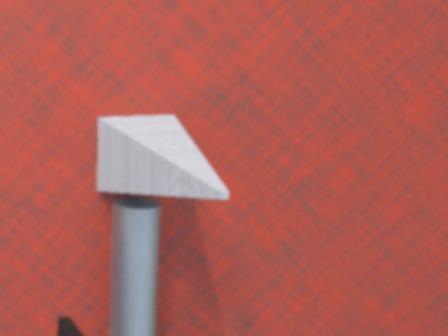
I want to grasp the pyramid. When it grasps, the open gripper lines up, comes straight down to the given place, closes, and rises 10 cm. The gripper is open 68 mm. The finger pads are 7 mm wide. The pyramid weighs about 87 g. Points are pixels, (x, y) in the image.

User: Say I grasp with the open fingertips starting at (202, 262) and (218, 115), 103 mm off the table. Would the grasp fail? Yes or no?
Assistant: No
